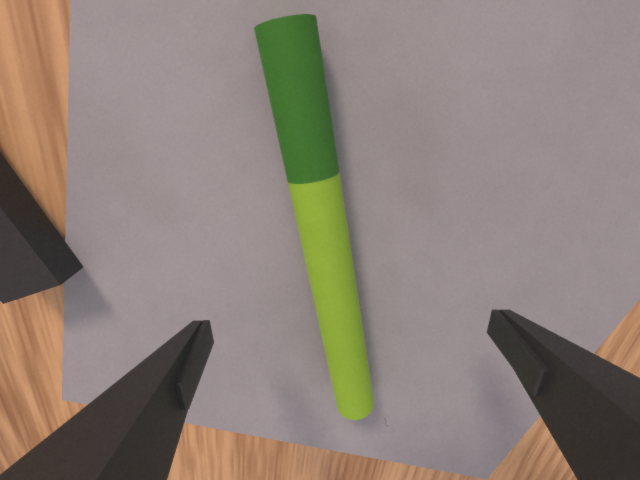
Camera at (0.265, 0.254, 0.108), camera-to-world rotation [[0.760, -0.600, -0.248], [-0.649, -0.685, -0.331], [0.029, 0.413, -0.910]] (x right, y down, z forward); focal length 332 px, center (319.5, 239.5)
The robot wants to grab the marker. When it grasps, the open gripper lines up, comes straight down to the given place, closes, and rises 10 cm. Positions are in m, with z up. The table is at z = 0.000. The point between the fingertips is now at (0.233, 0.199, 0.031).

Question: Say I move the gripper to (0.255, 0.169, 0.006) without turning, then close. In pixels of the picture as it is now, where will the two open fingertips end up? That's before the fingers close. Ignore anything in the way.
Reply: (331, 301) and (547, 294)

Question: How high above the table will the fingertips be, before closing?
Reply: 0.006 m

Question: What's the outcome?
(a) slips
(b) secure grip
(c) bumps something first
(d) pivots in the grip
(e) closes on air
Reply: c

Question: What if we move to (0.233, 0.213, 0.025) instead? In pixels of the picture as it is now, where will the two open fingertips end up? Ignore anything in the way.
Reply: (181, 289) and (457, 279)

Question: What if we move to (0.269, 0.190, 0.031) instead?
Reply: (328, 278) and (621, 268)
